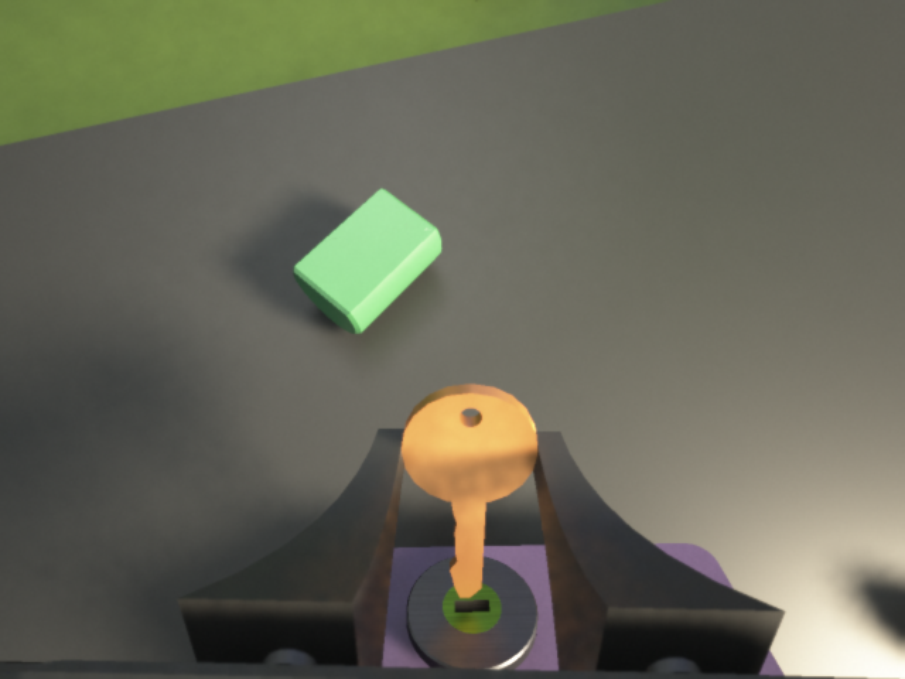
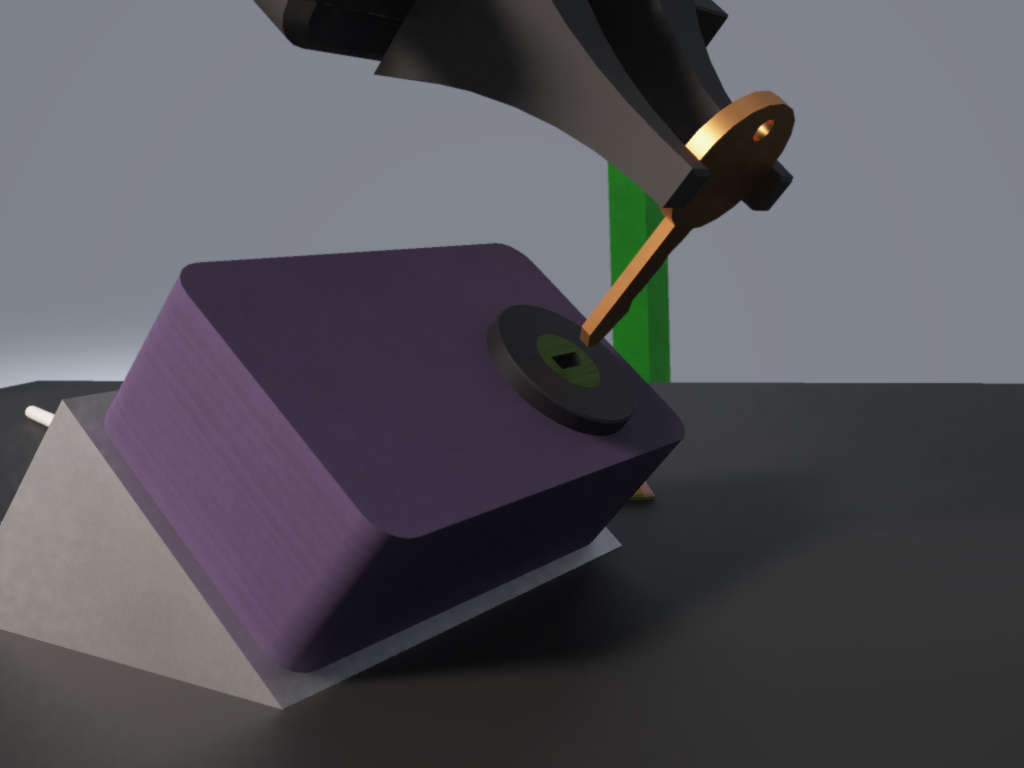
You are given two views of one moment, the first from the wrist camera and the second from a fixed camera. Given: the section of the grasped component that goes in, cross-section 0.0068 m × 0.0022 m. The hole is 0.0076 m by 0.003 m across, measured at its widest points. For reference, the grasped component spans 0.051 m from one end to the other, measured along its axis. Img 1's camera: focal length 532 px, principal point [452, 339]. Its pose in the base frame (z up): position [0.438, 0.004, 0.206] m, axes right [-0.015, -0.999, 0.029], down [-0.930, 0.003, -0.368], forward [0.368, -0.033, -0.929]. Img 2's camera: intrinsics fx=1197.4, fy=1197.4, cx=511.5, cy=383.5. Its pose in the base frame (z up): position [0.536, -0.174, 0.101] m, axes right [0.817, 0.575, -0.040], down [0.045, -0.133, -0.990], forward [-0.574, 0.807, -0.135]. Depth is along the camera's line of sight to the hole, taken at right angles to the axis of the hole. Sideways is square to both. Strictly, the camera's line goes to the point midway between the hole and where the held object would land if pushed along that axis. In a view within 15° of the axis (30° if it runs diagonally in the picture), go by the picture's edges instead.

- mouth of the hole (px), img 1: [472, 606]
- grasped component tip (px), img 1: [464, 593]
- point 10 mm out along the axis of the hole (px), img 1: [473, 573]
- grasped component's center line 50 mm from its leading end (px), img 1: [471, 393]
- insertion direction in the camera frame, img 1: [-0.01, 0.90, 0.44]
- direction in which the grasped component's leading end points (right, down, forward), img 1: [-0.01, 0.90, 0.44]
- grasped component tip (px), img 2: [587, 342]
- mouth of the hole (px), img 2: [568, 360]
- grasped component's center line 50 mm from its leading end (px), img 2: [772, 102]
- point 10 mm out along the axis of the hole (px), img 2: [601, 317]
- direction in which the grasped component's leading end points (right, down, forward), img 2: [-0.52, 0.70, 0.49]
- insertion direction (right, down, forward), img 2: [-0.52, 0.70, 0.49]
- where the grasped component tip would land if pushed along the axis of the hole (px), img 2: [573, 359]
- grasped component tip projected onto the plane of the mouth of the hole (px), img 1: [464, 606]

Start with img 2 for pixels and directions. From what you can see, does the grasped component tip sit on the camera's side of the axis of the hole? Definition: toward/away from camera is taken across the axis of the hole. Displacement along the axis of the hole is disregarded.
no

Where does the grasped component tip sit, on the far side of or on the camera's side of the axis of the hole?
far side

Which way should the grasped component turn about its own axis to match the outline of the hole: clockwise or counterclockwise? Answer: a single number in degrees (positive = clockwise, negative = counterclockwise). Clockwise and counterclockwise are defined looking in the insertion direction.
-2.6

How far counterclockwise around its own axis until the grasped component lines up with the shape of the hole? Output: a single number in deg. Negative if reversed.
2.6

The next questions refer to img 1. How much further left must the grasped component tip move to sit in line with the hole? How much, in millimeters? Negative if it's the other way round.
-1.6

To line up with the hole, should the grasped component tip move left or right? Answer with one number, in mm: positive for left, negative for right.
-1.6

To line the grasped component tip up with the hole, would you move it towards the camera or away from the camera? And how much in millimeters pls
away, 0.1 mm
